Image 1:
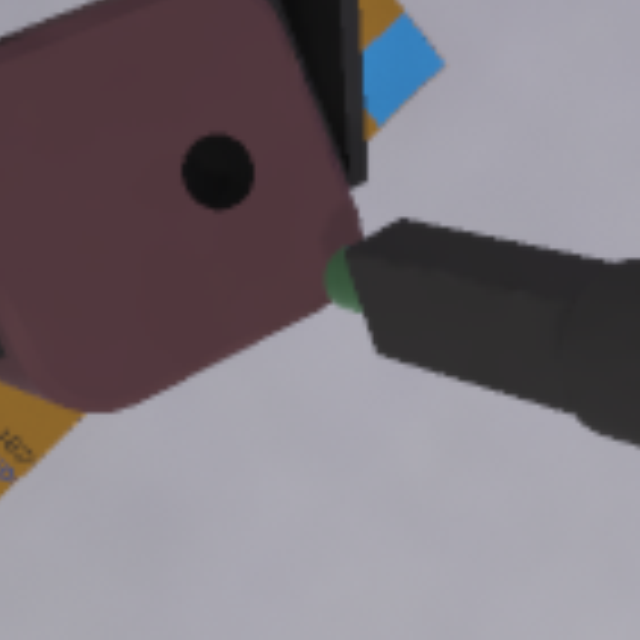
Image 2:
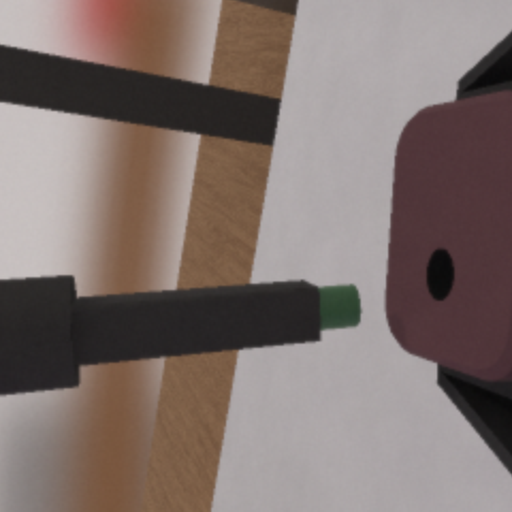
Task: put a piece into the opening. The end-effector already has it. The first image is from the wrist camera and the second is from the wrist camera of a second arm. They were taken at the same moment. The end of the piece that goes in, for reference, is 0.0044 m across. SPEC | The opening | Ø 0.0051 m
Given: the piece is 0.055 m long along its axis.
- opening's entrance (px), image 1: (218, 172)
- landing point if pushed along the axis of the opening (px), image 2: (390, 305)
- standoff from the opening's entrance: 4 mm
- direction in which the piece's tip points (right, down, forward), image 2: [0.94, -0.05, 0.33]
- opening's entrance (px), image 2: (439, 274)
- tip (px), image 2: (355, 305)
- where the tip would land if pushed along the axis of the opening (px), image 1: (324, 273)
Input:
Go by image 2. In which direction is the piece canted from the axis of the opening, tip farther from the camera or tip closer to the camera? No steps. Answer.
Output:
closer
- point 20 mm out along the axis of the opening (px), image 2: (234, 266)
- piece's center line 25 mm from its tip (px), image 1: (606, 342)
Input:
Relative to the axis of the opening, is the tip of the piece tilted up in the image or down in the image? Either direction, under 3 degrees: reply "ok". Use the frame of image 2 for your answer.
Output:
up
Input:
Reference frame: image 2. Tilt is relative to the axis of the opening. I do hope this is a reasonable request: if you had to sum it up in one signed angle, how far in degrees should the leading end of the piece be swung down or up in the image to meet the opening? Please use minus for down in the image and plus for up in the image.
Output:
-6°
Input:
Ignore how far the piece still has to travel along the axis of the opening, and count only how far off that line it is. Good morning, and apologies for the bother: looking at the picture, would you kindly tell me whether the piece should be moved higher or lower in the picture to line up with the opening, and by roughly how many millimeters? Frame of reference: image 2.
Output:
Higher, by 3 mm
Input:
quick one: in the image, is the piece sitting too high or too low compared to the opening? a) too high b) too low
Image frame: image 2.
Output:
b
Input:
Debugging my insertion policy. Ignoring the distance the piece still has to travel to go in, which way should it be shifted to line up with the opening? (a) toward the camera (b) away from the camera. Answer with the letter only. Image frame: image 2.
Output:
a
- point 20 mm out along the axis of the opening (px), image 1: (348, 172)
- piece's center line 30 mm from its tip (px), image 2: (36, 333)
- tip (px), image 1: (350, 276)
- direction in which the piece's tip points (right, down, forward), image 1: [-0.69, -0.20, 0.69]
